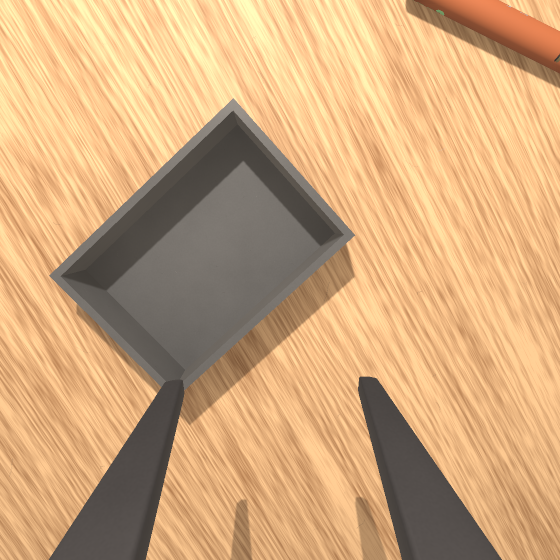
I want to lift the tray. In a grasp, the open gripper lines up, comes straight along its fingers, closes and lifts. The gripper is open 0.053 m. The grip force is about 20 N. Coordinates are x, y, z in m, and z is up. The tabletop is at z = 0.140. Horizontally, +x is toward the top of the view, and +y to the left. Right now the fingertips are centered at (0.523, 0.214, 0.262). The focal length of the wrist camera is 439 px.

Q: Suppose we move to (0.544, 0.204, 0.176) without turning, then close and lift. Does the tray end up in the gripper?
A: No
